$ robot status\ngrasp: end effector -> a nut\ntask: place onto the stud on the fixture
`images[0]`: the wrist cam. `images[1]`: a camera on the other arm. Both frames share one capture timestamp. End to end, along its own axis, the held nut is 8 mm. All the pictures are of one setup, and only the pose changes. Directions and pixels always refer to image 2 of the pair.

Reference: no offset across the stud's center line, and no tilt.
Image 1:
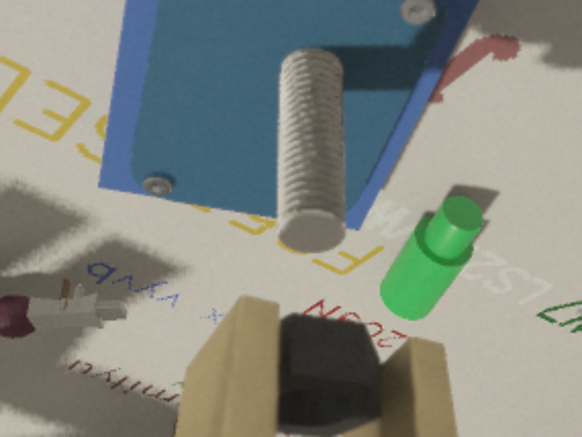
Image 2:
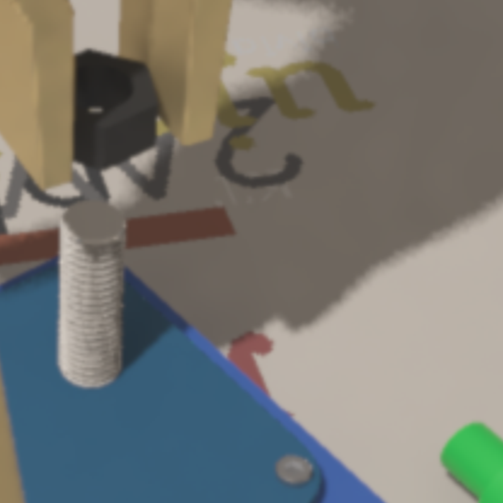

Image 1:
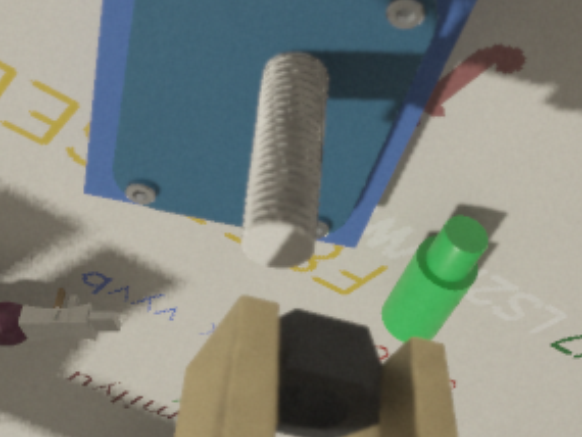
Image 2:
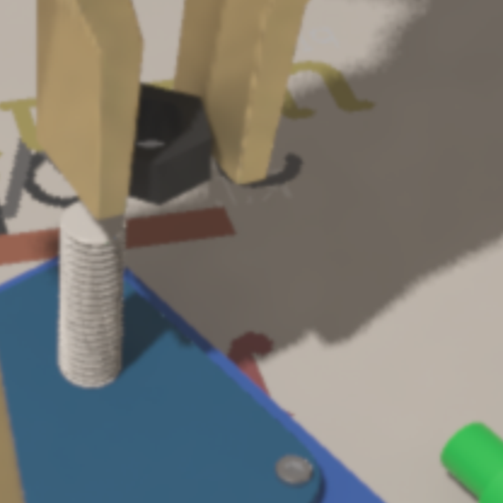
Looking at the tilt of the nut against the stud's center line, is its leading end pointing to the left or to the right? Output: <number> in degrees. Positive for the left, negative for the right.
-3.5
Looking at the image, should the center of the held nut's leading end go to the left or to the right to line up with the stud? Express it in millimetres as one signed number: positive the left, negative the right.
+8.2
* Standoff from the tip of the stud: 11.1 mm
